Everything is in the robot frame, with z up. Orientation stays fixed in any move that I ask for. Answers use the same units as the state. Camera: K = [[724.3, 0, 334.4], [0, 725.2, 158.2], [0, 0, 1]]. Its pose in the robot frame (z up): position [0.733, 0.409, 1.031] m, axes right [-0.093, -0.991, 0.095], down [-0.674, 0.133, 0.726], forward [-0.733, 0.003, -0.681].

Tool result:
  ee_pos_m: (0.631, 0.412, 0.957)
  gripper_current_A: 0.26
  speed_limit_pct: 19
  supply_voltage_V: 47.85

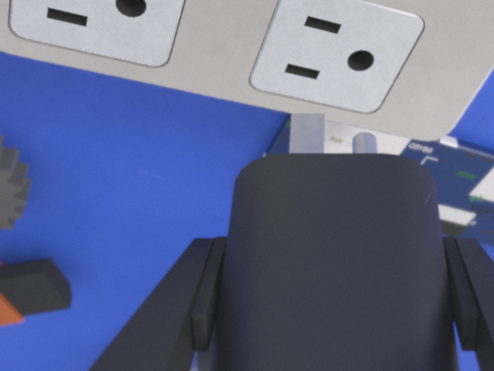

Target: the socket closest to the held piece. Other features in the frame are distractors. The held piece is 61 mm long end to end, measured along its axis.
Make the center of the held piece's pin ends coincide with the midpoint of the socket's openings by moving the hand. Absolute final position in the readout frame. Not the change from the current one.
(0.637, 0.410, 0.938)
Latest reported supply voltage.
47.85 V
